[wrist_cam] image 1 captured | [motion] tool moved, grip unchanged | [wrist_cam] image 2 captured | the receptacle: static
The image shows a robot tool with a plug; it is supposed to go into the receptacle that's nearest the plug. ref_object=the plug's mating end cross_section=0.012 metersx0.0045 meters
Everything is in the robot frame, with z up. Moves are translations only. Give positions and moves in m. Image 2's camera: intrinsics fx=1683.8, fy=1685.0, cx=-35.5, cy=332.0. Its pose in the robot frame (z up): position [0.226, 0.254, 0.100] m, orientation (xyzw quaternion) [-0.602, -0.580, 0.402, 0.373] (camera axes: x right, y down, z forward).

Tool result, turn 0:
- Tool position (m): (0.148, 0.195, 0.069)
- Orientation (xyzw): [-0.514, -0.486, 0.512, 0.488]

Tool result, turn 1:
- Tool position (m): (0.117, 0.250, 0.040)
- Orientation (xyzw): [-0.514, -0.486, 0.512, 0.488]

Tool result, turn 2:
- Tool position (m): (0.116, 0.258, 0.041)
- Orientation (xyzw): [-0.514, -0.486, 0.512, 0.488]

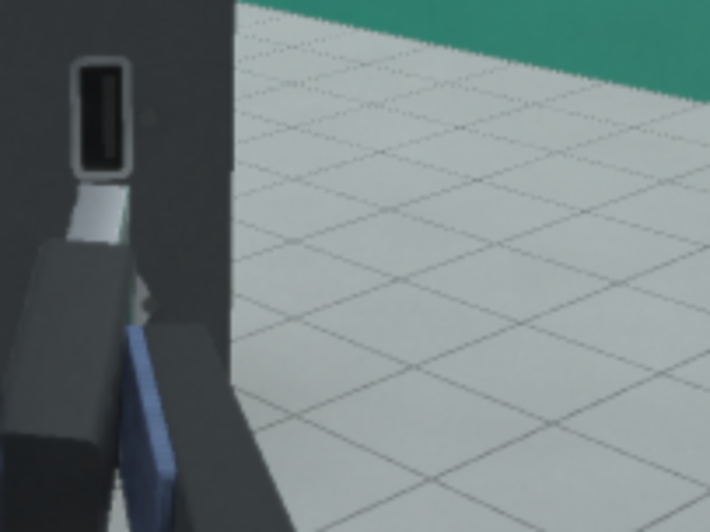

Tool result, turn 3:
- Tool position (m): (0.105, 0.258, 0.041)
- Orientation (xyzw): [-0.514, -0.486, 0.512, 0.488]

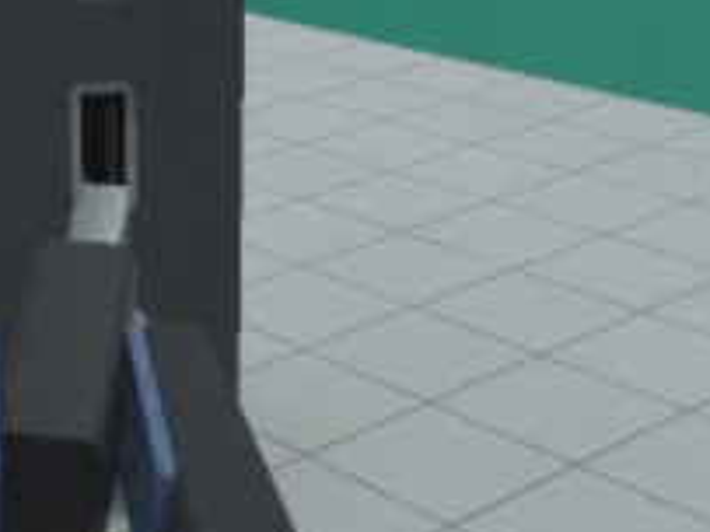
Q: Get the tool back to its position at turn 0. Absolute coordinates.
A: (0.148, 0.195, 0.069)
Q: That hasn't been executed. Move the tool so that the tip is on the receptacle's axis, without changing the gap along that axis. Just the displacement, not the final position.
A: (0.000, 0.001, 0.000)
